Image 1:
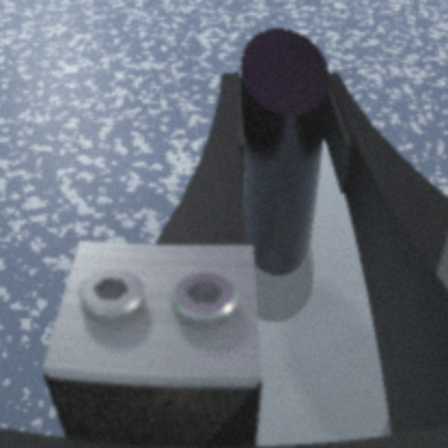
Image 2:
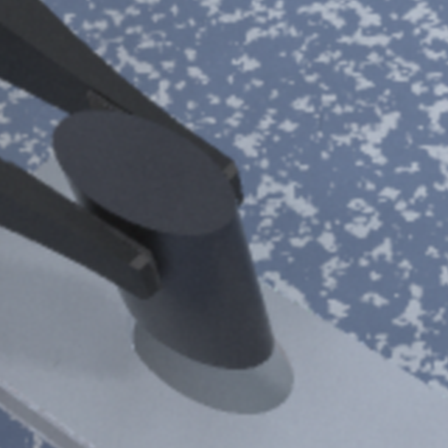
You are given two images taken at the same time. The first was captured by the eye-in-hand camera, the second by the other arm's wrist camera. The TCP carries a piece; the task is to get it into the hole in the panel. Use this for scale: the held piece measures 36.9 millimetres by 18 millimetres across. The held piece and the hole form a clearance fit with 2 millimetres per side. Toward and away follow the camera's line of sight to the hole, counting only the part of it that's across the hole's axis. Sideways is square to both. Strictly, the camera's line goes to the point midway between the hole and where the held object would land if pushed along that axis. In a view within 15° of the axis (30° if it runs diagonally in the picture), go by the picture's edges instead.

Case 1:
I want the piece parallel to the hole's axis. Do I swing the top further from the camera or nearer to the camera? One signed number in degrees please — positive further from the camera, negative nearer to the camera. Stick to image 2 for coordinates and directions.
0
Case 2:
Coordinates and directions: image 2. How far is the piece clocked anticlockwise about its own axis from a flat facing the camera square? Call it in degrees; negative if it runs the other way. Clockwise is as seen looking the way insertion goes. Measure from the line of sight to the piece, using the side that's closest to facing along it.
31
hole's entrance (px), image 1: x=271, y=260
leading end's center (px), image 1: x=274, y=219
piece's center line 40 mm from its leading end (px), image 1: x=283, y=78
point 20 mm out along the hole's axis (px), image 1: x=276, y=205
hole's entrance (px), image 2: x=209, y=349
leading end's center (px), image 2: x=195, y=311
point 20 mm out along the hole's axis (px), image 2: x=189, y=296
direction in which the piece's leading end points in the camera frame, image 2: [-0.01, 0.53, 0.85]
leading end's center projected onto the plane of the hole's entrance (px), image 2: x=210, y=350
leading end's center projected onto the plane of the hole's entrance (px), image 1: x=271, y=260
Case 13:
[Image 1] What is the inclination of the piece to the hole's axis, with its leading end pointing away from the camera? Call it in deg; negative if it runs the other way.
0
